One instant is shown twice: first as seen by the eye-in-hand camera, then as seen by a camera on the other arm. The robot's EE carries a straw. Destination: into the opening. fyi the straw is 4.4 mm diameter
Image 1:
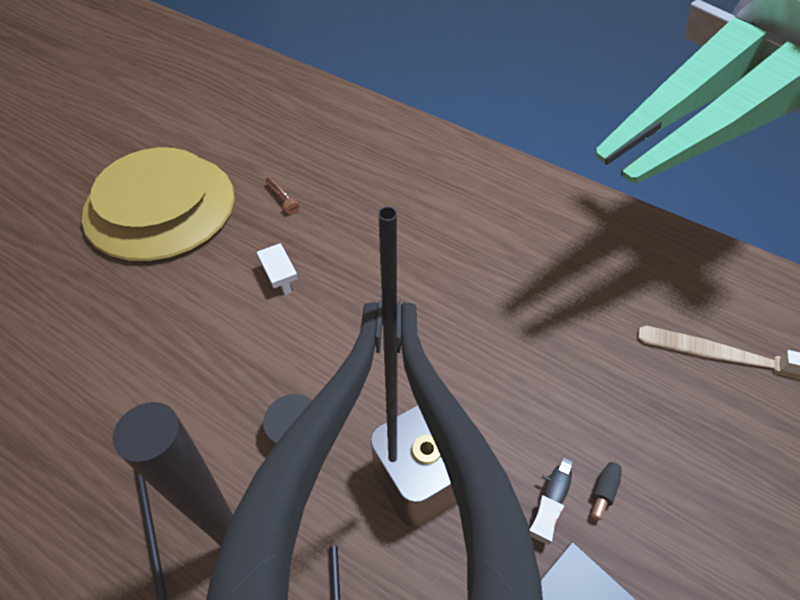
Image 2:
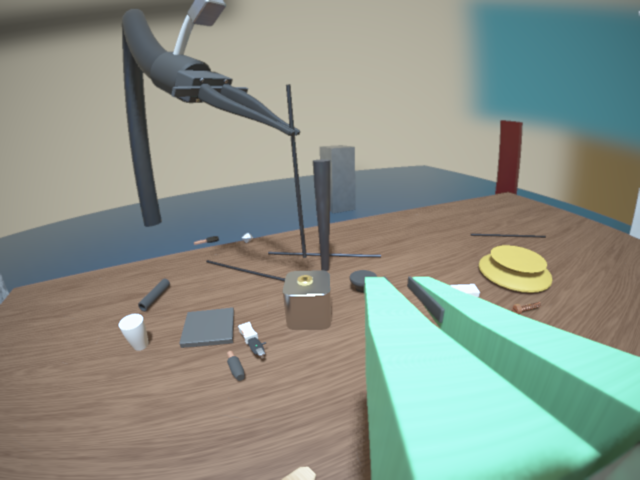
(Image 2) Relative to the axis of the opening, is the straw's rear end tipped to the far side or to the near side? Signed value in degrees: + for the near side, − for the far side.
-1
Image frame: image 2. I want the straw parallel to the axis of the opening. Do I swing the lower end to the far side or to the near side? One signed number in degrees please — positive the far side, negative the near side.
1
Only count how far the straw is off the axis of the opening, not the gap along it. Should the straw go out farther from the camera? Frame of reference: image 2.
No
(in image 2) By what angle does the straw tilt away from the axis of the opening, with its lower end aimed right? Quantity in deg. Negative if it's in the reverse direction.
2
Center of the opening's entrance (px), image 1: [427, 448]
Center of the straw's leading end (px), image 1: [392, 458]
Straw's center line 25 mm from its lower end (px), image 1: [392, 437]
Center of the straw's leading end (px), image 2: [304, 257]
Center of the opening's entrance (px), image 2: [304, 278]
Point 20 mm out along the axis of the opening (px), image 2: [303, 259]
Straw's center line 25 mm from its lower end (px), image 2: [302, 233]
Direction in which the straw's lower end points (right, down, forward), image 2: [0.08, 0.93, 0.36]
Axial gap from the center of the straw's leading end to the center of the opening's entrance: 13.4 mm
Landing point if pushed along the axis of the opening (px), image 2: [305, 269]
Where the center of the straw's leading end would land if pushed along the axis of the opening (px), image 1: [393, 468]
